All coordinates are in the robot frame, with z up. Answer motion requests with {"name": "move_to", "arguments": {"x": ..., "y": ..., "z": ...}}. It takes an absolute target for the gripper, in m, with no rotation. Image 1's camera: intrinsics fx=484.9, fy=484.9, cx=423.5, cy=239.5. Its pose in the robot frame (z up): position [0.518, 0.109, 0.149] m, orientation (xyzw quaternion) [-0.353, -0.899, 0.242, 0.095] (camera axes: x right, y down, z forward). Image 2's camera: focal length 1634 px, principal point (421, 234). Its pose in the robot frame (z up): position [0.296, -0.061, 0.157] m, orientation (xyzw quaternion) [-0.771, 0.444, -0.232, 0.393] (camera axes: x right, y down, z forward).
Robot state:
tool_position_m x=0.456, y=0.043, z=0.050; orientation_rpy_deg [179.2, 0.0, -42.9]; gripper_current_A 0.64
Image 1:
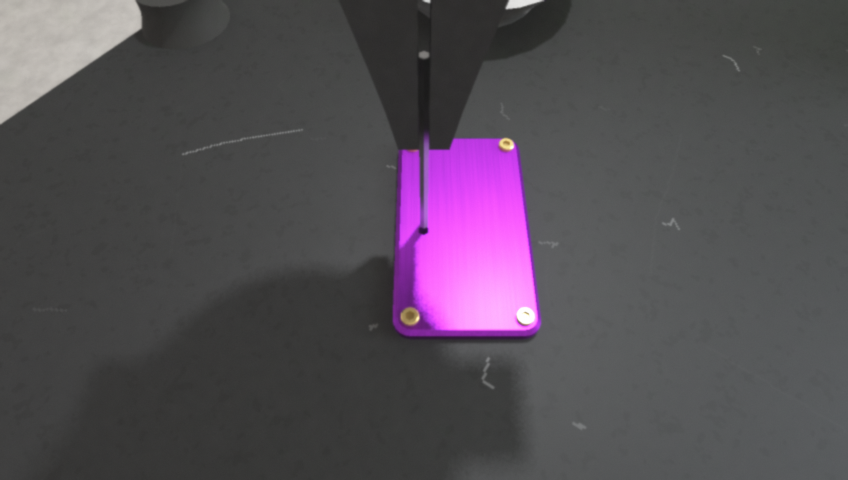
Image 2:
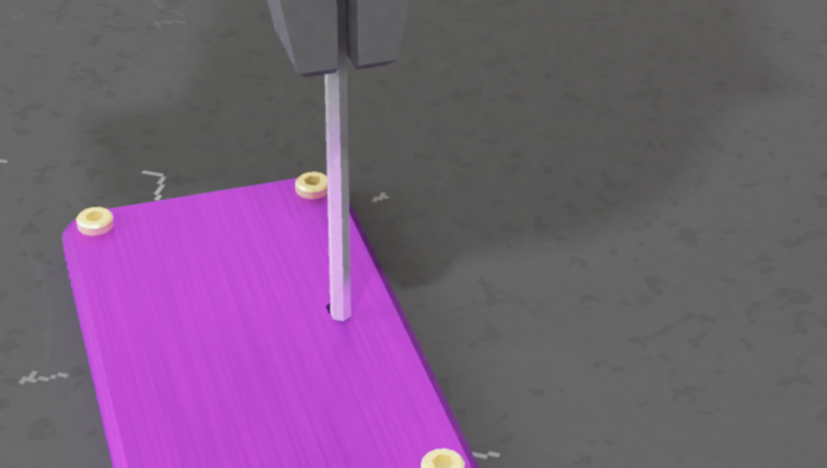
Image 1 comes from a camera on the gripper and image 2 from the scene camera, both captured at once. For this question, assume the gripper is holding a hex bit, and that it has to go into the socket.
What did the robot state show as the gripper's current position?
x=0.456, y=0.043, z=0.050

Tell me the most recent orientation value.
[179.2, 0.0, -42.9]

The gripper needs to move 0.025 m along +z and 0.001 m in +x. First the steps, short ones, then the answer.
Now at x=0.456, y=0.043, z=0.050
Move by x=0.001, y=0.000, z=0.025
x: 0.456 + 0.001 = 0.457
y: 0.043 + 0.000 = 0.043
z: 0.050 + 0.025 = 0.075
So: {"name": "move_to", "arguments": {"x": 0.457, "y": 0.043, "z": 0.075}}
